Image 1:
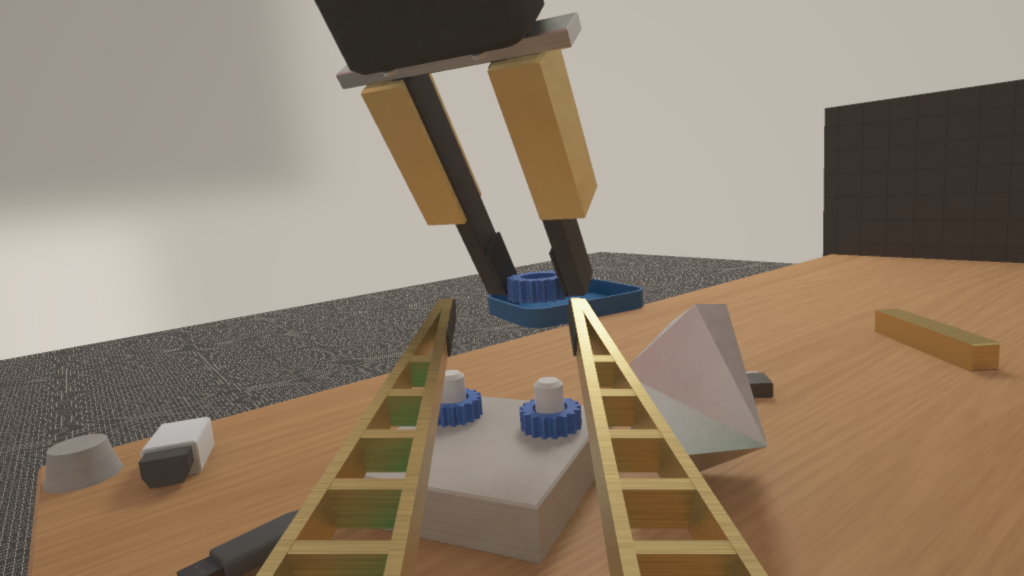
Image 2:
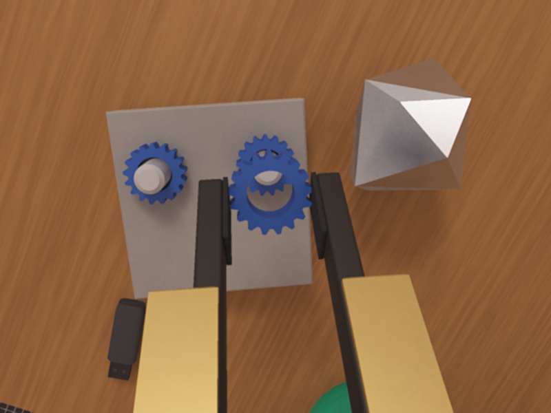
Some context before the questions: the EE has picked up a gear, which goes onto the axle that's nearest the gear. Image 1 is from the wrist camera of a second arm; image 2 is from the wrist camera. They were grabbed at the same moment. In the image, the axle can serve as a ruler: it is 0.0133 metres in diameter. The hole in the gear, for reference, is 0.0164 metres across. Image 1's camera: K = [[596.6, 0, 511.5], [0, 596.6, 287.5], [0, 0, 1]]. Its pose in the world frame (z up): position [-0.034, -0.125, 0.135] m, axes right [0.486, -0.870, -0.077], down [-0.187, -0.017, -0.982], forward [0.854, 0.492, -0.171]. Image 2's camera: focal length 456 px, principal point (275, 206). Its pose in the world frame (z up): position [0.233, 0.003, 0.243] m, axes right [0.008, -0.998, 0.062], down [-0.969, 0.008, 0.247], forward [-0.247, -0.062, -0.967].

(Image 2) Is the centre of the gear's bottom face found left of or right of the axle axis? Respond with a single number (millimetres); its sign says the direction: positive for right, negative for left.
-1.2
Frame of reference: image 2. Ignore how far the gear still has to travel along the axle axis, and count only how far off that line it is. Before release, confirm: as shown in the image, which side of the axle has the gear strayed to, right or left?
Left
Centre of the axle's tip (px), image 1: (548, 380)
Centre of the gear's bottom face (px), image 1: (540, 297)
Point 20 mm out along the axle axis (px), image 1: (545, 337)
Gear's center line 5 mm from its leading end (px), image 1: (539, 286)
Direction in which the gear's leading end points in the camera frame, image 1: [0.08, 0.98, 0.17]
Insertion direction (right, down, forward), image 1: [0.08, 0.98, 0.17]
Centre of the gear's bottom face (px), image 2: (269, 189)
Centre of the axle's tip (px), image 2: (267, 171)
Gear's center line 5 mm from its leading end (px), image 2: (270, 192)
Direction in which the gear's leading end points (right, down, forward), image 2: [-0.06, -0.24, 0.97]
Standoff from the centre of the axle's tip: 38.6 mm
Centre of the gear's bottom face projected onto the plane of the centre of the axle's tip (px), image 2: (265, 170)
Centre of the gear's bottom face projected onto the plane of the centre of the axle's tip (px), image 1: (545, 379)
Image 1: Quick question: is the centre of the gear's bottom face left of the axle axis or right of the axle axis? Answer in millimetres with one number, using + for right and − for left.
-0.9
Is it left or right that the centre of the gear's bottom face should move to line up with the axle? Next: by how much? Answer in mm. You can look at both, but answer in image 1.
0.9 mm right
